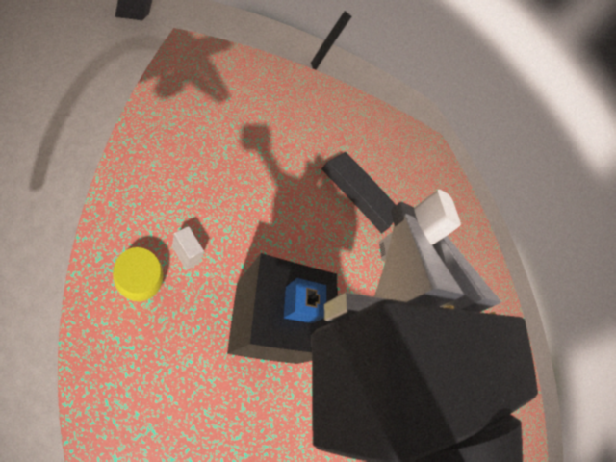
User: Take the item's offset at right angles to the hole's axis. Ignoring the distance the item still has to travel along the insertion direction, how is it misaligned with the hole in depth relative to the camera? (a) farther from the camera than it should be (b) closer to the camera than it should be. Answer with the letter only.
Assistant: a
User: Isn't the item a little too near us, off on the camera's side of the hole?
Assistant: No
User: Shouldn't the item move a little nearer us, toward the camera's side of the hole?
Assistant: Yes
